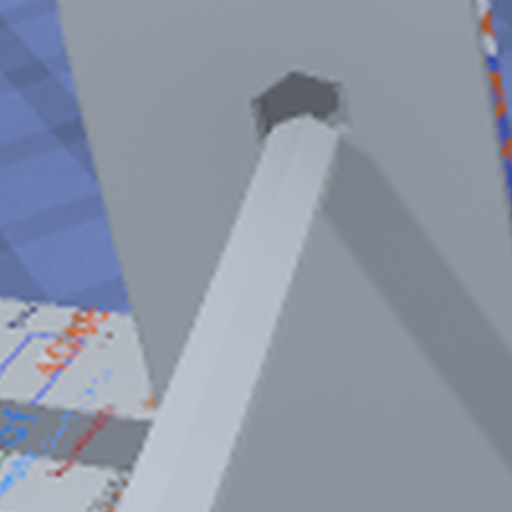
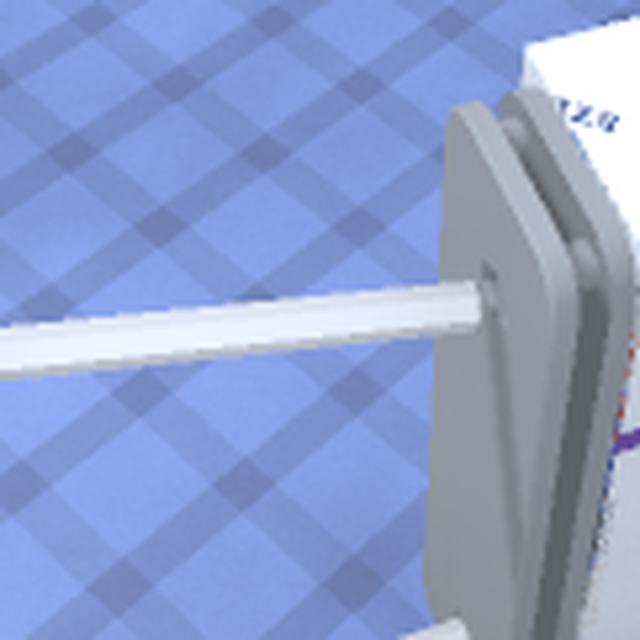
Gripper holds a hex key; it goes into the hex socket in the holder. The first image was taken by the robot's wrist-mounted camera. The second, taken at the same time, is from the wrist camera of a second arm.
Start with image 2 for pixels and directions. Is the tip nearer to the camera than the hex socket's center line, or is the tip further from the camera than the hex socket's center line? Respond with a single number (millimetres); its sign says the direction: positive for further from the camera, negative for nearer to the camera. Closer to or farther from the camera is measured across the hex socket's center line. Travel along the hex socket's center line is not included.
1
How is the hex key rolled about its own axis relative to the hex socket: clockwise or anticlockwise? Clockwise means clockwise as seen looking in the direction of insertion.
Clockwise
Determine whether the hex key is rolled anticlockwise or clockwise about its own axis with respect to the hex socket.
Clockwise
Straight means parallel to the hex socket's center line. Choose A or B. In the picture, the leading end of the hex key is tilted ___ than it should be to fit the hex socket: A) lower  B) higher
A
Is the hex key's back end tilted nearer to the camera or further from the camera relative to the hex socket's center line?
Further
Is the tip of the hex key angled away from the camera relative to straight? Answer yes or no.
no
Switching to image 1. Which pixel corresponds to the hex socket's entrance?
[301, 115]
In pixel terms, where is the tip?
[305, 143]
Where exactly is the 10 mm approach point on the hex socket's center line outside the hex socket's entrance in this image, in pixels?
[305, 190]
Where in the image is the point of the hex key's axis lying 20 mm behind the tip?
[249, 298]
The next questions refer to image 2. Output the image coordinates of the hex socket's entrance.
[493, 293]
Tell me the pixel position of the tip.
[477, 305]
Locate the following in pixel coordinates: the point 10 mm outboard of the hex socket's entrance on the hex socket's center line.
[401, 320]
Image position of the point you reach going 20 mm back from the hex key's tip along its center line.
[283, 325]
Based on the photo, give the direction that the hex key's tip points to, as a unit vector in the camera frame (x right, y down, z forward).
[0.97, -0.07, 0.25]
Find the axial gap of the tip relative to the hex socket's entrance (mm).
2 mm
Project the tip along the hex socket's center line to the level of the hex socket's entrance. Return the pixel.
[492, 301]
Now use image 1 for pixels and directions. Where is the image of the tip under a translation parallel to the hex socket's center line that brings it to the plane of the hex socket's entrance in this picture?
[304, 131]
